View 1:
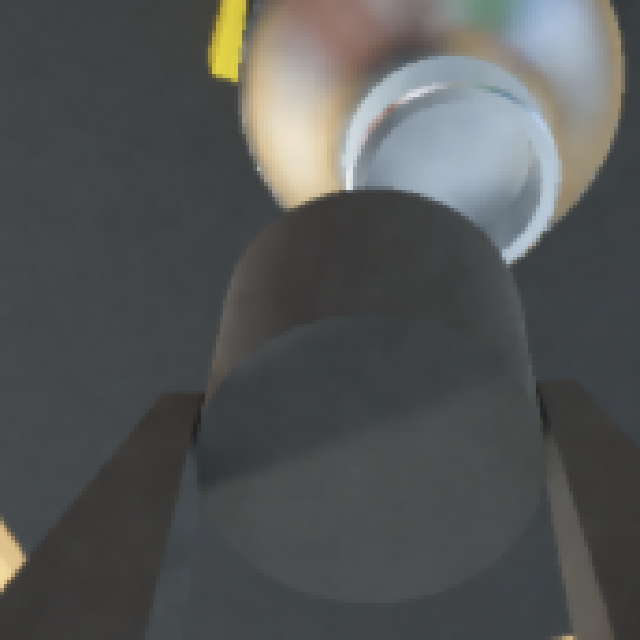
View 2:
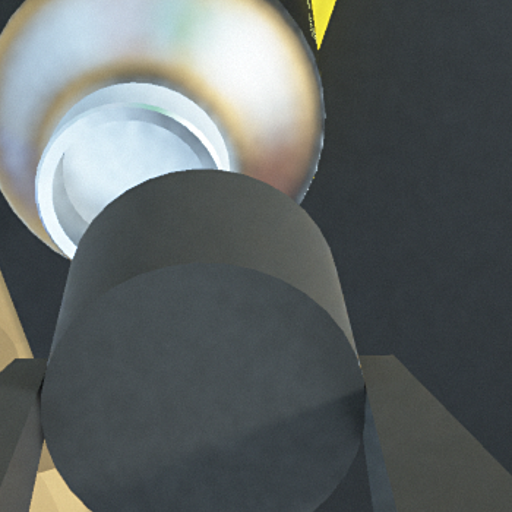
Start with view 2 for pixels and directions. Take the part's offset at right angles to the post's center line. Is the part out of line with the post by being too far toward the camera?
Yes
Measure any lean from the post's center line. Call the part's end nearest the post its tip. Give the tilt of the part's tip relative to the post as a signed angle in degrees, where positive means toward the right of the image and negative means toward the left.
-3°
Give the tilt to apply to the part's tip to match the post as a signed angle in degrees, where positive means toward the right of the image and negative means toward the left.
+3°
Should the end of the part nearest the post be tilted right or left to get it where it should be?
right
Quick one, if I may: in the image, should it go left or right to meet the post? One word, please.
left
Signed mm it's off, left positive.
-13 mm
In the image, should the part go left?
Yes
